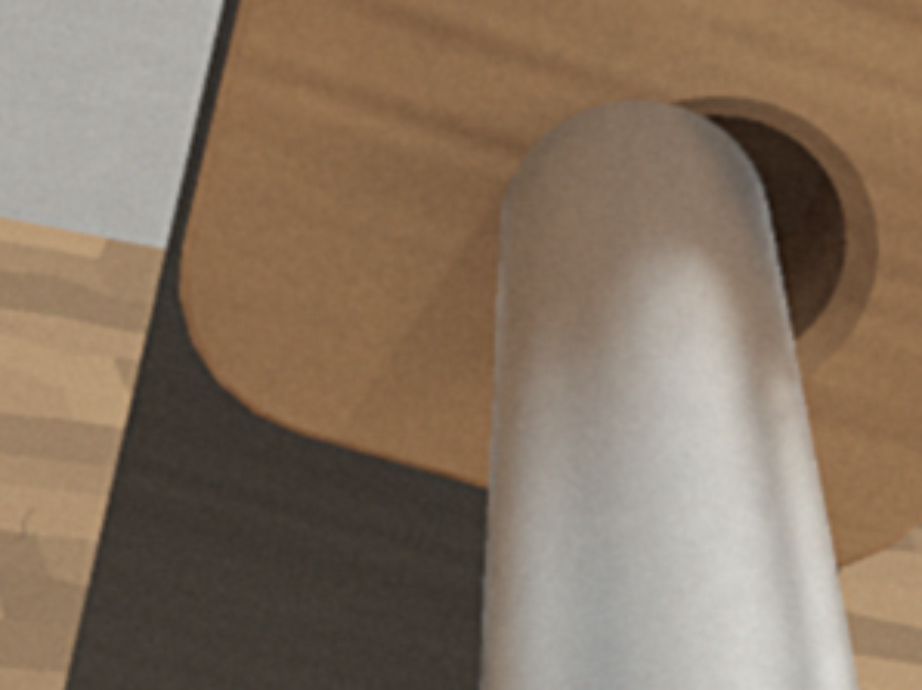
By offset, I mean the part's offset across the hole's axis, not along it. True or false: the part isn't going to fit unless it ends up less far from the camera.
False
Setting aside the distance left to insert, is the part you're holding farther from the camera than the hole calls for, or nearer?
Nearer
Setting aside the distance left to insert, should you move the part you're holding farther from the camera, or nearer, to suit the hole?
Farther
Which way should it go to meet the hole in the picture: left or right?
Right
